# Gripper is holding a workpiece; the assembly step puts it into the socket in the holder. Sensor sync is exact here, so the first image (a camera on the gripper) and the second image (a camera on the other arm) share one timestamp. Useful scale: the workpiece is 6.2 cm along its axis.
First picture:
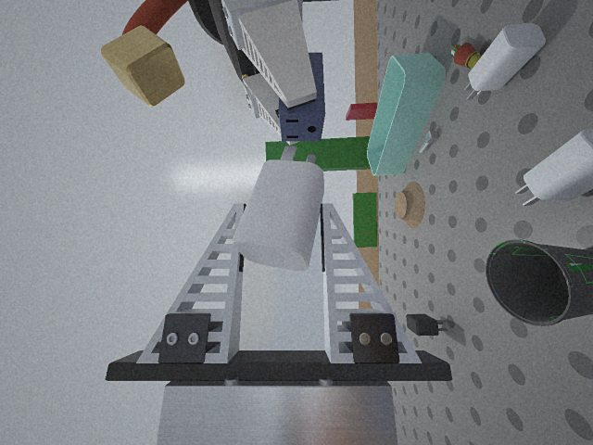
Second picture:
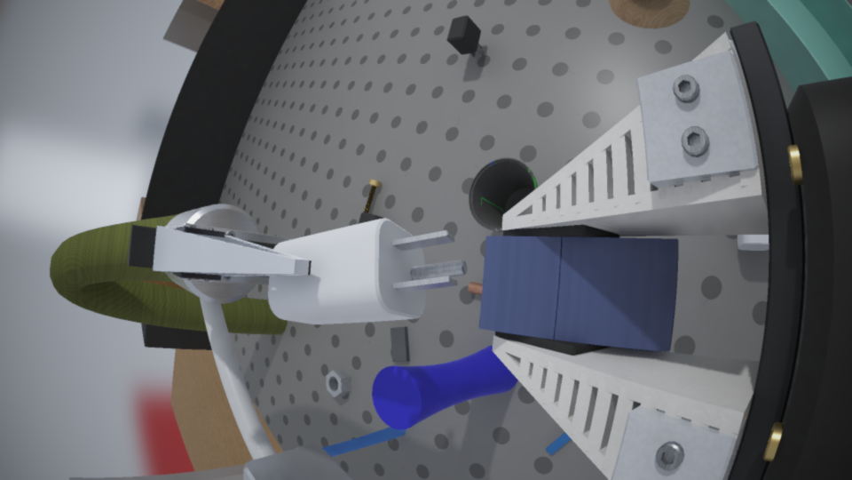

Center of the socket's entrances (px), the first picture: [301, 129]
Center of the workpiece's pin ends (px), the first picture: [301, 156]
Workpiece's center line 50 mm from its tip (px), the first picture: [278, 233]
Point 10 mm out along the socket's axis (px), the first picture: [301, 144]
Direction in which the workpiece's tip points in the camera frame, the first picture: [0.22, -0.85, 0.47]
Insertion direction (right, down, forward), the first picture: [0.00, -0.96, 0.29]
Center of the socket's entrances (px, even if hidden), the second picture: [502, 282]
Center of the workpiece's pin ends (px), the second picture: [458, 262]
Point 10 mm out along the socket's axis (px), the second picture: [470, 280]
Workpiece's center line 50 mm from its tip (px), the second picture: [323, 281]
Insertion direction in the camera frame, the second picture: [0.79, 0.02, -0.61]
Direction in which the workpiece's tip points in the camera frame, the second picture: [0.91, -0.16, -0.39]
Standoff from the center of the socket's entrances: 14.2 mm
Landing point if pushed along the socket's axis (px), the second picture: [504, 264]
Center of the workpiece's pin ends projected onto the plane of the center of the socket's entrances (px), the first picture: [301, 135]

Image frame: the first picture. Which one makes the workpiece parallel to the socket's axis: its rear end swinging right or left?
Right

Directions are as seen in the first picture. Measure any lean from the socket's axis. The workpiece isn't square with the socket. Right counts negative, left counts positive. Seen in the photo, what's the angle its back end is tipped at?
12.6°

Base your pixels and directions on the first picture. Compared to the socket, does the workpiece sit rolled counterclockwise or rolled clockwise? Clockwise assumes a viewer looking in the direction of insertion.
Counterclockwise

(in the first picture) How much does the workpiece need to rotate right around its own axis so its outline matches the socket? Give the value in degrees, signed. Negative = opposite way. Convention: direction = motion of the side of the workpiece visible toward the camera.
9.2

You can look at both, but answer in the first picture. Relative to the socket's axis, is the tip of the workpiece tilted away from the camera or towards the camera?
Away

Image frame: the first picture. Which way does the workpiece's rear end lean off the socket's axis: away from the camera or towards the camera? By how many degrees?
Towards, 12.5°

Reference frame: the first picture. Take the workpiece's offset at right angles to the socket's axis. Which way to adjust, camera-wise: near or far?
Near.

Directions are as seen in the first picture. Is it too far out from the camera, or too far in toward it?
Too far out from the camera, 4.8 mm.
